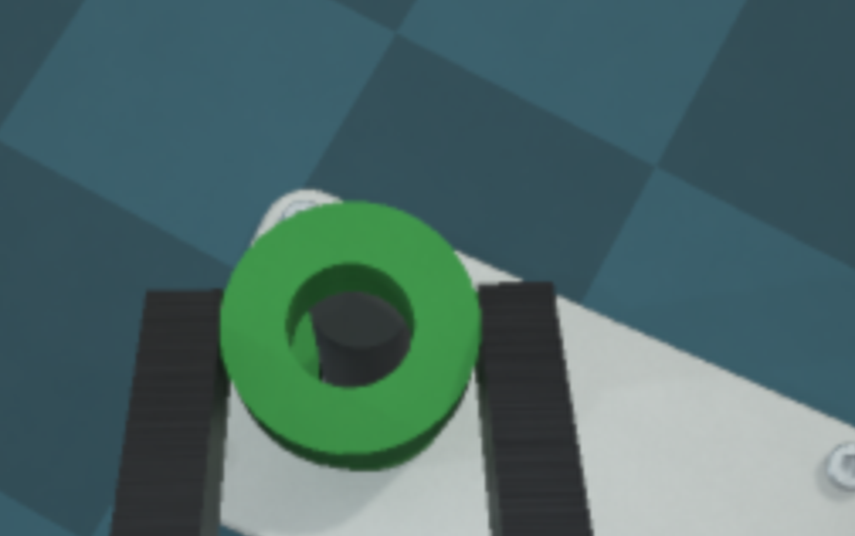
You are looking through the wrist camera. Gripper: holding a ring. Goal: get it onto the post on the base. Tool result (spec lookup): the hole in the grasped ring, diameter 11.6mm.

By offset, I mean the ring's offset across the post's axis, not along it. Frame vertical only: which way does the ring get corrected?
Toward the top
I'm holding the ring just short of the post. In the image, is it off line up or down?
down
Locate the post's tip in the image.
[360, 295]
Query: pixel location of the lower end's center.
[352, 349]
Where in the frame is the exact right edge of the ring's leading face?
[473, 349]
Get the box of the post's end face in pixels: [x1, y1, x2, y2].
[307, 244, 413, 347]
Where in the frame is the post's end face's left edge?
[307, 295]
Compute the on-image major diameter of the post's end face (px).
107
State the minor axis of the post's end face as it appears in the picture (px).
102
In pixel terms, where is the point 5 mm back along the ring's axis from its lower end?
[351, 337]
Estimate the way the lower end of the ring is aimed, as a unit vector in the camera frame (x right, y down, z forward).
[-0.01, 0.24, 0.97]
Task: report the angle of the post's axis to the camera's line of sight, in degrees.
15
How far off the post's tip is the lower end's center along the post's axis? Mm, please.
4.3 mm
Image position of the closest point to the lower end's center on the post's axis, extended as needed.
[359, 284]
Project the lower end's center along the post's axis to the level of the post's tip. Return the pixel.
[353, 359]
